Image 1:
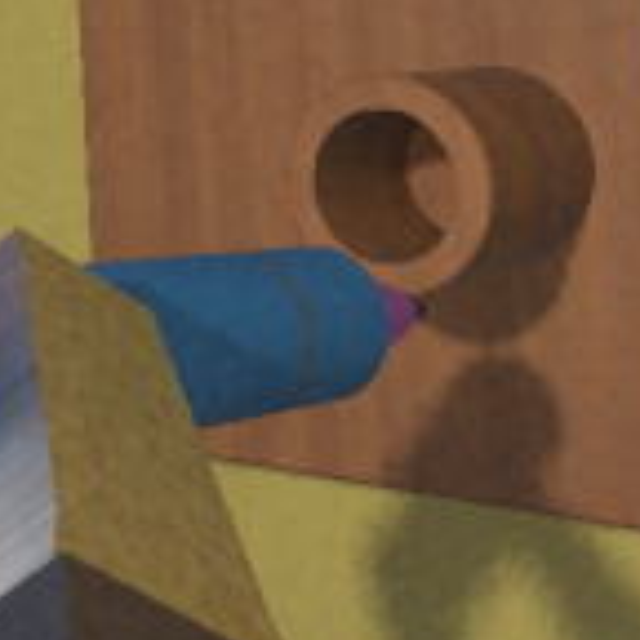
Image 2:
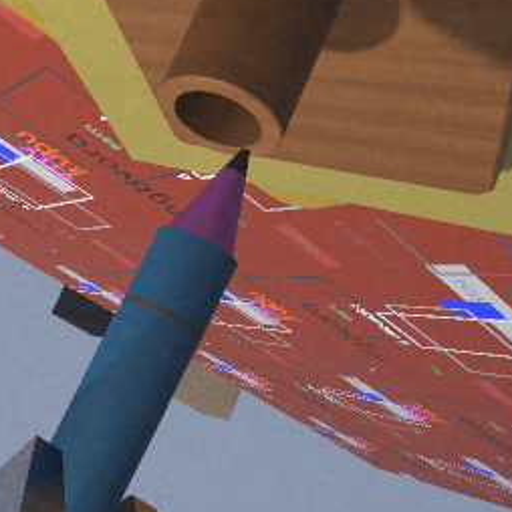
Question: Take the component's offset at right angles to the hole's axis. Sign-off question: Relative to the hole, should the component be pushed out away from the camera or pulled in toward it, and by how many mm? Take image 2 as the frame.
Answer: Out away from the camera, 13 mm
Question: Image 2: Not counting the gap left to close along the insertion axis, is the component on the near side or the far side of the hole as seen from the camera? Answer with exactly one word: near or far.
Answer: near
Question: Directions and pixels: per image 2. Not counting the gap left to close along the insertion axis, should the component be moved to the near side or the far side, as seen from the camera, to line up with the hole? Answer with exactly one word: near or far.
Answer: far
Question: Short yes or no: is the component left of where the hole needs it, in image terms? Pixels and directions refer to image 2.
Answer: No
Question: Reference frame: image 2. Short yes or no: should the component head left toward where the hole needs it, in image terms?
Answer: Yes
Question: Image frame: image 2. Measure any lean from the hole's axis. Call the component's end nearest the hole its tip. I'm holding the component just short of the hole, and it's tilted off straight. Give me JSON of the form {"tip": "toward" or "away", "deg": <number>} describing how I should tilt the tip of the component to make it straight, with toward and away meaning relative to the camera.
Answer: {"tip": "away", "deg": 5}
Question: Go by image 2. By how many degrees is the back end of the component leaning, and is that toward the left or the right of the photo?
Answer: 2°, toward the left.
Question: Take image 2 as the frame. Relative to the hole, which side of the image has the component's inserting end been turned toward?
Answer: Right
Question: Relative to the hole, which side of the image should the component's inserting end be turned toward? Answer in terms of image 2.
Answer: Left
